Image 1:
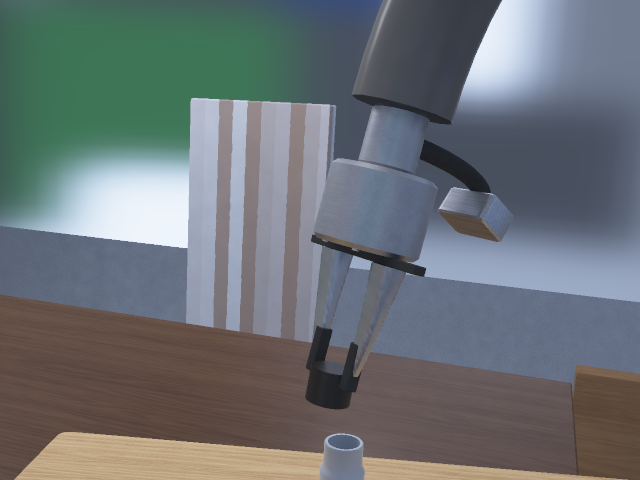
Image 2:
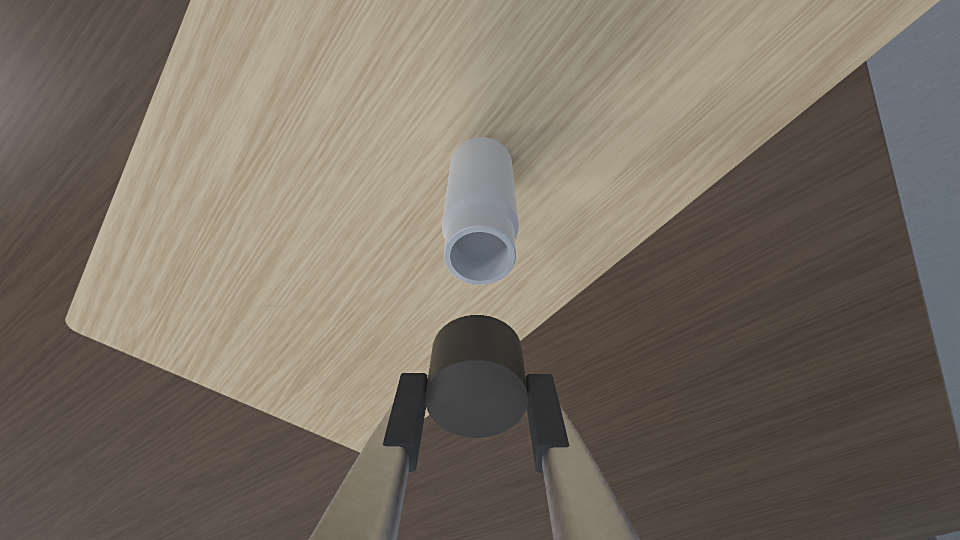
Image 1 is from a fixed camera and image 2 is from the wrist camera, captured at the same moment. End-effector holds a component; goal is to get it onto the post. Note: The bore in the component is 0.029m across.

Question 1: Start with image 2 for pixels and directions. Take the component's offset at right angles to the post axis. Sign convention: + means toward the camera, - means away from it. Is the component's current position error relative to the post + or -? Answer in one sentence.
The error is -.

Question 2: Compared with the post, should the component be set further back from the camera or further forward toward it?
Further forward

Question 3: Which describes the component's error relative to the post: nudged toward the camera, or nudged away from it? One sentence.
It's nudged away from the camera.

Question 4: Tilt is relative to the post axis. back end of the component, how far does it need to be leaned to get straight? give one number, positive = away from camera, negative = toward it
+9°
